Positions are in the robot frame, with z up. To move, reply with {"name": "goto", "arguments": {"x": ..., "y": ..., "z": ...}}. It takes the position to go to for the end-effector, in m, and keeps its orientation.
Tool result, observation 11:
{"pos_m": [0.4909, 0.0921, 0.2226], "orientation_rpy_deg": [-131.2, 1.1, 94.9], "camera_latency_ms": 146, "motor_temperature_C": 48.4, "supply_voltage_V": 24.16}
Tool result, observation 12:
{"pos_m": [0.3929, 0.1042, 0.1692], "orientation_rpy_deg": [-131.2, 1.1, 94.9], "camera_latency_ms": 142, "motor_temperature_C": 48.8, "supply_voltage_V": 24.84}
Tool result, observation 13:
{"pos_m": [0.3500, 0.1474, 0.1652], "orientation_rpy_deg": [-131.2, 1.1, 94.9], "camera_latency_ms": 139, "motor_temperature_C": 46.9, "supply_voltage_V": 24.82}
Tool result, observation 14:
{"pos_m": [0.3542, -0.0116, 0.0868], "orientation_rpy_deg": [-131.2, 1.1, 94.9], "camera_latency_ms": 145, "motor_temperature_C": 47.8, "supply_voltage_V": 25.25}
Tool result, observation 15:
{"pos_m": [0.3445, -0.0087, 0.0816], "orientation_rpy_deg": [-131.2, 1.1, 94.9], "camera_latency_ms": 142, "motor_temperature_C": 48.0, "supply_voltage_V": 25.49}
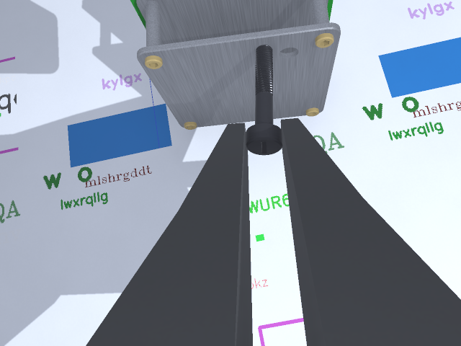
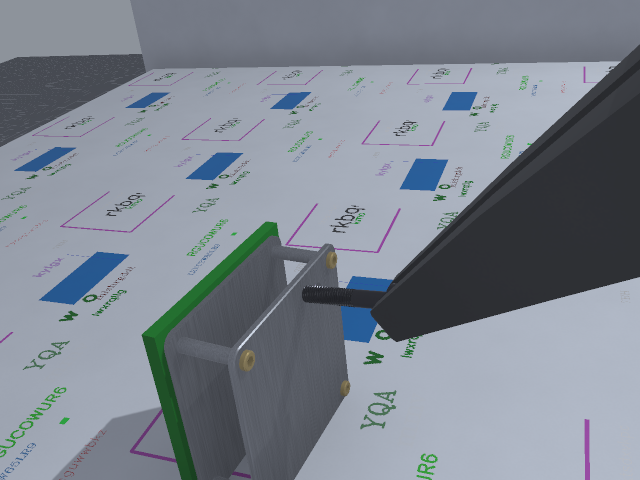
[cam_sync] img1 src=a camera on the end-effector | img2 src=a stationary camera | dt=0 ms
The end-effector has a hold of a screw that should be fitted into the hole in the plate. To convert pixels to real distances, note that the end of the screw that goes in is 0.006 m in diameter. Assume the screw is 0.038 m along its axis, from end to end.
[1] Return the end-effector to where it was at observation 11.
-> {"name": "goto", "arguments": {"x": 0.4909, "y": 0.0921, "z": 0.2226}}

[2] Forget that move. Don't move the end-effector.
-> {"name": "goto", "arguments": {"x": 0.3445, "y": -0.0087, "z": 0.0816}}
